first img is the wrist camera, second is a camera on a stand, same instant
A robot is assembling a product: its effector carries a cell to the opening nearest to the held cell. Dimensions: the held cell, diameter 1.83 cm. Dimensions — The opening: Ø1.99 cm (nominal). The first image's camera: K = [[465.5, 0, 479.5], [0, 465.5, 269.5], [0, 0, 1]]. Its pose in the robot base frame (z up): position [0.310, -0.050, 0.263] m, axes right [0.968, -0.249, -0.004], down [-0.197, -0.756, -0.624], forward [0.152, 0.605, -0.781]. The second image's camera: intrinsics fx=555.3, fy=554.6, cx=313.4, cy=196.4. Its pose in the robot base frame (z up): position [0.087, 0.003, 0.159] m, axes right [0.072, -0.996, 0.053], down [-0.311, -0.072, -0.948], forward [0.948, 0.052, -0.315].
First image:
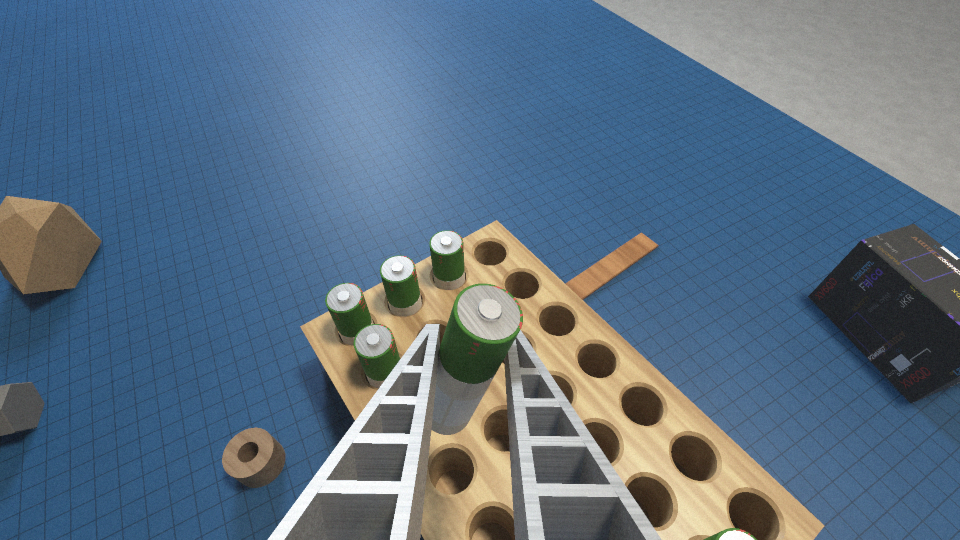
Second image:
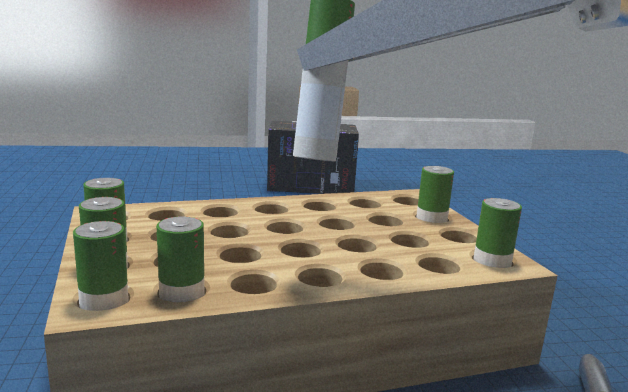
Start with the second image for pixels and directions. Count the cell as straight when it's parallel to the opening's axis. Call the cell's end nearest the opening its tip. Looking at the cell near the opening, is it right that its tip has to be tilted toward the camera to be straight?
No

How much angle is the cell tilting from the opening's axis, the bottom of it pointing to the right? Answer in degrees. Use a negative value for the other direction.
-3

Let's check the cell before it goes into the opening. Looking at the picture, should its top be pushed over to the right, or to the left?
Left

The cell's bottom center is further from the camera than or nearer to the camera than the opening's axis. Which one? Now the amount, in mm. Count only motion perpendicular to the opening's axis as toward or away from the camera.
further, 2.4 mm

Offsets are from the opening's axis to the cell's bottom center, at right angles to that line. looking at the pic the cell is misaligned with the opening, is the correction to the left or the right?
to the right

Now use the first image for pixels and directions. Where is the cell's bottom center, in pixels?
(446, 409)

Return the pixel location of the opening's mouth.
(451, 469)

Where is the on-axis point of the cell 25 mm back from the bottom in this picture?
(459, 379)

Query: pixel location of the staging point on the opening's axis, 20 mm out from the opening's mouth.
(448, 455)

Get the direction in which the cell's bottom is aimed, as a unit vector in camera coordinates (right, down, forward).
[-0.22, 0.61, 0.76]

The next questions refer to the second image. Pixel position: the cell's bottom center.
(314, 158)

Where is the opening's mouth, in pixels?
(320, 274)

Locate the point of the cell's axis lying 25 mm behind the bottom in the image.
(321, 99)

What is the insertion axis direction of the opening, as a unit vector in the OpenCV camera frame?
[-0.05, 0.95, 0.31]

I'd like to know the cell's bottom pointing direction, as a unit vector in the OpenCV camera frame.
[-0.12, 0.99, 0.10]

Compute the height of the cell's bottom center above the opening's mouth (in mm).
52.4 mm

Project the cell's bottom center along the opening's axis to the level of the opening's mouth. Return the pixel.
(308, 271)

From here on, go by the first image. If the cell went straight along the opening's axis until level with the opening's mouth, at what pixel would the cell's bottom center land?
(453, 455)

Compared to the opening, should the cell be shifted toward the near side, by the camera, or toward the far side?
Toward the near side, 5.7 mm.
